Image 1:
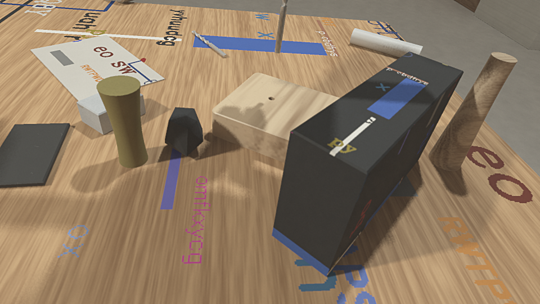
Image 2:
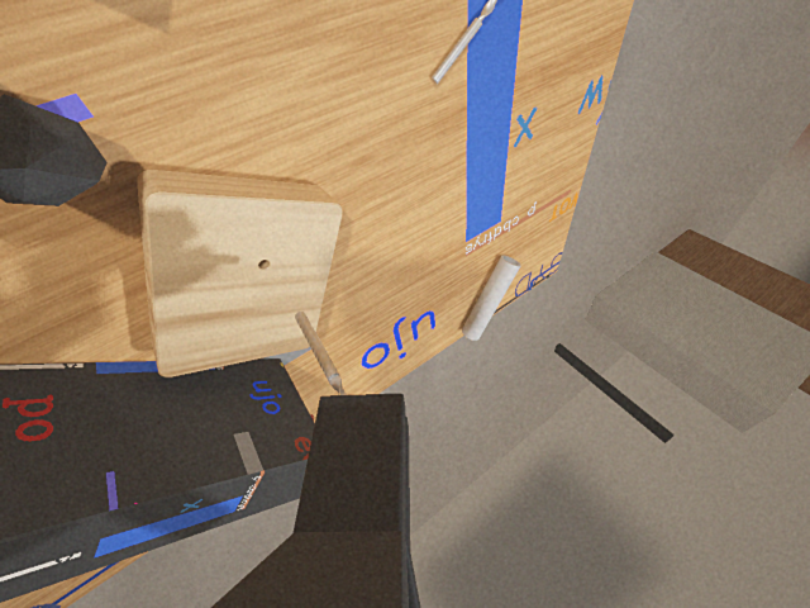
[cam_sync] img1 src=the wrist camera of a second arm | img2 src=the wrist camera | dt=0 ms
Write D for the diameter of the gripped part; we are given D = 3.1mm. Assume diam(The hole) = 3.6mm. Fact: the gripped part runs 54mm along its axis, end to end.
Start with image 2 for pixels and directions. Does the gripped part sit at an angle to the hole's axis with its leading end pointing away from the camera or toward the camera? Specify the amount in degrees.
0°
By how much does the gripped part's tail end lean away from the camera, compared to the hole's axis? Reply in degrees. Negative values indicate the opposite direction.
0
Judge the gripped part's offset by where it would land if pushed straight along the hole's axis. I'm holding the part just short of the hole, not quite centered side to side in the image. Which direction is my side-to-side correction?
Leftward.
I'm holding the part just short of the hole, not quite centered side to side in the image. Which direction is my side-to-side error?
Rightward.
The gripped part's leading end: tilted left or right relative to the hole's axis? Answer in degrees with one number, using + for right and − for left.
3
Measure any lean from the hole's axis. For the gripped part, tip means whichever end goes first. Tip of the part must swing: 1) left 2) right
1
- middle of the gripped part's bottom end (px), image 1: [277, 52]
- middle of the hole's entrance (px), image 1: [271, 98]
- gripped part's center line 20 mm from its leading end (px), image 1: [282, 14]
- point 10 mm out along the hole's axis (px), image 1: [273, 82]
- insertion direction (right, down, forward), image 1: [-0.10, 0.76, 0.64]
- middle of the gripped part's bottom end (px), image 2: [299, 314]
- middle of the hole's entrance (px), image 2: [264, 265]
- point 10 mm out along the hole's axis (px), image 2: [275, 282]
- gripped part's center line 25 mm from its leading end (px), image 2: [335, 381]
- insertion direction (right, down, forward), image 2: [-0.56, -0.59, 0.58]
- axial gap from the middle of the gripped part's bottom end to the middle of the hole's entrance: 27.3 mm
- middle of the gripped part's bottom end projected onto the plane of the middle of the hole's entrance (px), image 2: [266, 264]
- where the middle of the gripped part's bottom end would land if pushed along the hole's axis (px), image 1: [271, 97]
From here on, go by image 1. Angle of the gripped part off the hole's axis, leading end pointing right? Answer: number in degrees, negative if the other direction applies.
-1
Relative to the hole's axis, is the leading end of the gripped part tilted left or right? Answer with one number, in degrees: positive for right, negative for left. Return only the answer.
-1
